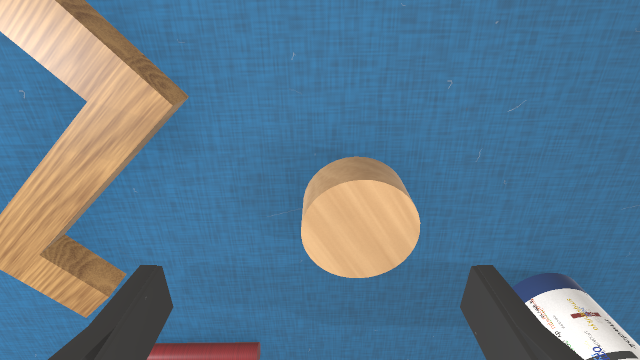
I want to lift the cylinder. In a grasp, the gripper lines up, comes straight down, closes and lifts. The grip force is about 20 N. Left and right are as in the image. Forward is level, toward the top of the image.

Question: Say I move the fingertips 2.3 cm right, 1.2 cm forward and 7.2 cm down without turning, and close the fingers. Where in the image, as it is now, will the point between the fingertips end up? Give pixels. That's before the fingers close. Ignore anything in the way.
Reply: [360, 171]

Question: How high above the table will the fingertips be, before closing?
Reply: 1.5 cm

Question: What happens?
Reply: It slips out as the fingers close.
